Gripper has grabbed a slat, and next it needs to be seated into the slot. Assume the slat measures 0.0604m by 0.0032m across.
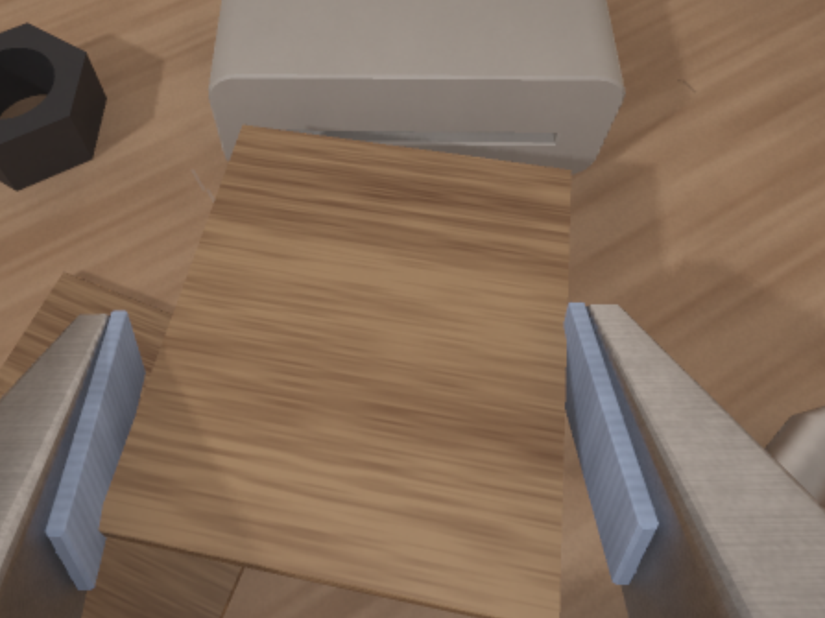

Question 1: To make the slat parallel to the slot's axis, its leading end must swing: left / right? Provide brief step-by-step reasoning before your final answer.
Leading end at x=401, y=151
50 mm back along its center line: x=351, y=406
If it were straight, that would be at x=405, y=422
The difference has a component of 52.5 px left
At about 6.73 px/mm, that's 52.5 / 6.73 = 7.8 mm
Its rear end leans asin(7.8 / 50) = 9° that way, so its leading end points right
Answer: left
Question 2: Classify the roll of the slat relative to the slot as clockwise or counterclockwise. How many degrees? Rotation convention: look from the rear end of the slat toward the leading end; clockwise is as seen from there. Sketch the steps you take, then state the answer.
Across its leading end, its midline runs from x=243, y=129 to x=569, y=175
Matched to the slot, that would run from x=243, y=129 to x=569, y=175
So it's rolled about 0°
Answer: 0 deg
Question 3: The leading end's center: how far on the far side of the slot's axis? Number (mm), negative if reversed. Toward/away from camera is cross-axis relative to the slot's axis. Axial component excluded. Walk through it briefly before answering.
Leading end at x=401, y=151, slot at x=410, y=138
Gap along the axis ≈ 14.5 mm
Pushed straight in, it lands at x=401, y=90
Its miss has a component of 47.8 px to the near side
Scale that way ≈ 3.07 px/mm
Offset = 47.8 / 3.07 = 15.6 mm
Answer: -15.6
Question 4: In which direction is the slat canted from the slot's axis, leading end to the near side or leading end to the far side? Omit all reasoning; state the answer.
far side
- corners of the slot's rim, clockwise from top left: x=266, y=131, x=558, y=134, x=554, y=144, x=268, y=141
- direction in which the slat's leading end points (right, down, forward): [0.20, -0.80, 0.57]
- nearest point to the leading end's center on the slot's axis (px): x=411, y=196
